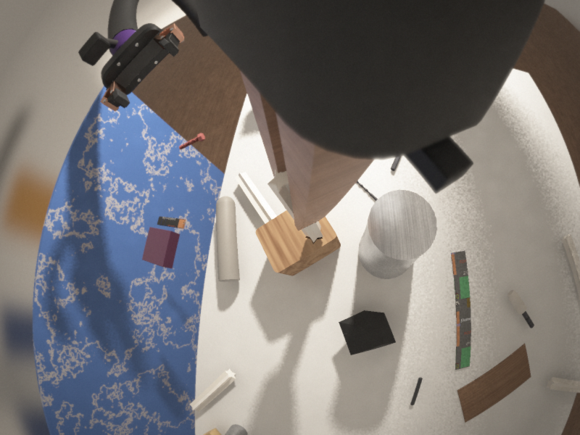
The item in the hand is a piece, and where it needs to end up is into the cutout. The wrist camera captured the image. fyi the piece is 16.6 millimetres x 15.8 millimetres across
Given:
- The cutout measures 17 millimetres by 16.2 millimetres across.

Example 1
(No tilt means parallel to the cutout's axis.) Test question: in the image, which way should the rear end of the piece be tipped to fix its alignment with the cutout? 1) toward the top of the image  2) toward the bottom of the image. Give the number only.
2

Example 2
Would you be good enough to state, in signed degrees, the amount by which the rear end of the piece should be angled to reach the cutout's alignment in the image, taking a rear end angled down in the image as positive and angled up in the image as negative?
+6°

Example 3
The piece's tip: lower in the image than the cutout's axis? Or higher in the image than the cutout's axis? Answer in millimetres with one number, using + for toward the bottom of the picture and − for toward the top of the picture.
-0.6

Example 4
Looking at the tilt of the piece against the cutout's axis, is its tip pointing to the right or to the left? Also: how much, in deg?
right, 1°

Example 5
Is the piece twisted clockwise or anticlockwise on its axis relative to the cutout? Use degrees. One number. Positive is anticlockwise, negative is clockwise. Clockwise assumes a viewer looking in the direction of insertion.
0

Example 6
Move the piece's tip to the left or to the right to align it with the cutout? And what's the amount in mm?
left, 1.1 mm
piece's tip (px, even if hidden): [315, 233]
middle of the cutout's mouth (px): [314, 235]
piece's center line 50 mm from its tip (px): [301, 211]
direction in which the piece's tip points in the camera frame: [0.30, 0.39, 0.87]
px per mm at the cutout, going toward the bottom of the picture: 1.1

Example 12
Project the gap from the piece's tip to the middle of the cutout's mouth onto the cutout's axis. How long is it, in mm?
Unclear at this size: probably 0 to 19 mm. A closer look would settle it.
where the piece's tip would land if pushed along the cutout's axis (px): [315, 234]
